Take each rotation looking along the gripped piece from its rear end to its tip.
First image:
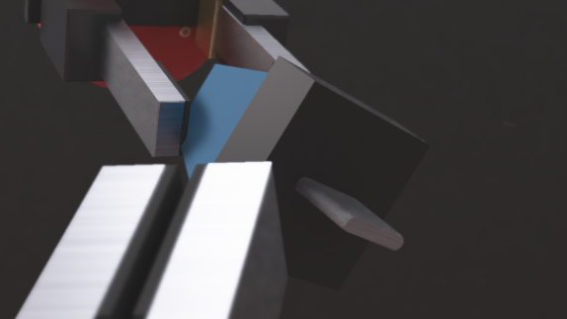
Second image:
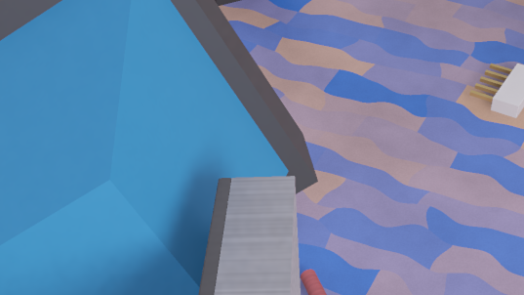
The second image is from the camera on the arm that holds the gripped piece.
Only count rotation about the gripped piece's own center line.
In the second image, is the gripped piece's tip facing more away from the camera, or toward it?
Away
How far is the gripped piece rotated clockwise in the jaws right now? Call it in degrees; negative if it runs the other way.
-27.5
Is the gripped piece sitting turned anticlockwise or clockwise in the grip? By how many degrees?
Anticlockwise, 27.5°
